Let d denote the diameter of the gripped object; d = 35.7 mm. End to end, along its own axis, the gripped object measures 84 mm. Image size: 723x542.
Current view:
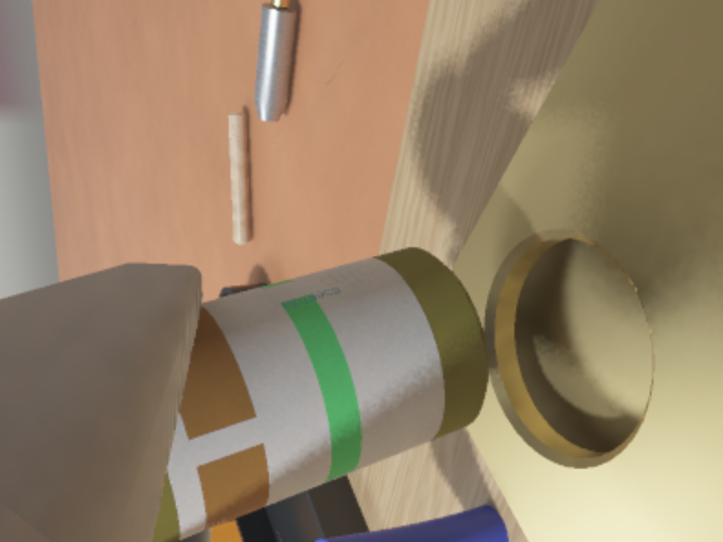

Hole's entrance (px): (557, 350)
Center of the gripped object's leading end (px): (439, 336)
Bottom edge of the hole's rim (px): (575, 460)
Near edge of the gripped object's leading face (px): (482, 328)
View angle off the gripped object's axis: 61 deg
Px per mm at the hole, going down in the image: 5.3
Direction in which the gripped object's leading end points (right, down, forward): [0.87, -0.29, 0.40]
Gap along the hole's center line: 17.5 mm

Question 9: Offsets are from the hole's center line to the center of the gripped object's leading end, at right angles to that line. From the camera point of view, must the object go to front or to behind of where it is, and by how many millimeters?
To front, 12.4 mm

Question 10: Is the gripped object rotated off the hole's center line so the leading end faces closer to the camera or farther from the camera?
Closer

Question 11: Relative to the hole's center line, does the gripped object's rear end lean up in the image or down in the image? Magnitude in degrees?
8 deg down

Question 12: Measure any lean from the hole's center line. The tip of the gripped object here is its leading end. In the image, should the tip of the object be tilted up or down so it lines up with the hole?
down
